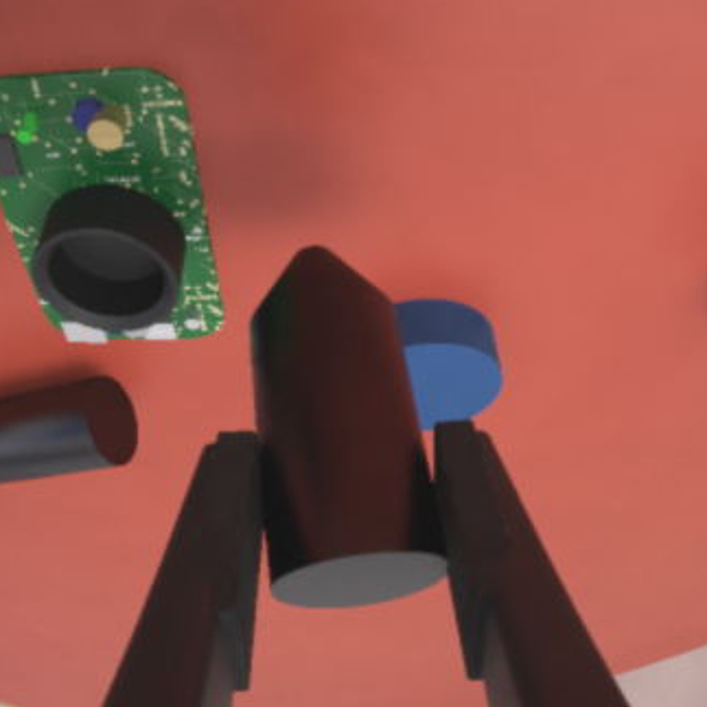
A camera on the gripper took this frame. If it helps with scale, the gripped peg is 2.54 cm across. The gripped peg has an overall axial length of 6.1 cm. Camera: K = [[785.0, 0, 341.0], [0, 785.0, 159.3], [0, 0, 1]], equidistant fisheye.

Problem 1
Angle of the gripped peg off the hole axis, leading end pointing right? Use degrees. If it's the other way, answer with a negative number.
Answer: -6

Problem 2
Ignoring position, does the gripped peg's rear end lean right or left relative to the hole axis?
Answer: Right

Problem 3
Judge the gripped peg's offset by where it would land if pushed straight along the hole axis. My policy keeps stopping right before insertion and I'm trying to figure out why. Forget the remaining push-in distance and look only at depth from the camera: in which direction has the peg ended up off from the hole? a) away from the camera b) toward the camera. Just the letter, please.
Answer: b

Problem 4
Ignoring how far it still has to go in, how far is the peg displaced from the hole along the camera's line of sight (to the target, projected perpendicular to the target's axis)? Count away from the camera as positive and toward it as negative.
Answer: -24.3 mm
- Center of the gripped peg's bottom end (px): (313, 259)
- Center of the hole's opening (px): (103, 285)
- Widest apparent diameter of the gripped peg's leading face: 41 px
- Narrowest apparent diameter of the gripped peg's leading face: 27 px
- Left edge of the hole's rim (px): (45, 276)
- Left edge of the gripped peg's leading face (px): (292, 258)
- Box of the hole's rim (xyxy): [45, 242, 163, 323]
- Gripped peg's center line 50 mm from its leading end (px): (350, 512)
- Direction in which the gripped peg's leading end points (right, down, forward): [-0.13, -0.66, 0.74]
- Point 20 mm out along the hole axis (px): (87, 361)
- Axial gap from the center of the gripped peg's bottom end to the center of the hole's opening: 8.0 mm
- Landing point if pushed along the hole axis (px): (312, 228)
